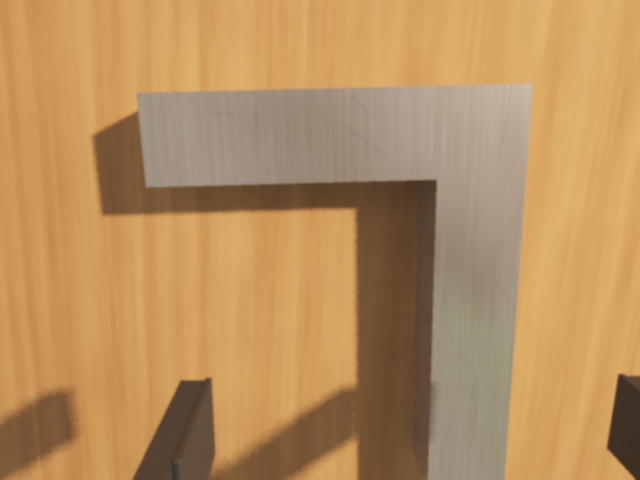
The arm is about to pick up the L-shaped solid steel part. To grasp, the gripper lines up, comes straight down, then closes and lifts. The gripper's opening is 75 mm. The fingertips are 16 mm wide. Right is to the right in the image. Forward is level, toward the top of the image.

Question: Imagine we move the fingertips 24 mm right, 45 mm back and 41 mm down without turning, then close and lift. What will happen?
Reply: It swings in the fingers, since they grip too far from its center of mass.

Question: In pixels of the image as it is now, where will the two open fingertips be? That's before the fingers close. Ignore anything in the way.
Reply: [331, 473] and [589, 469]
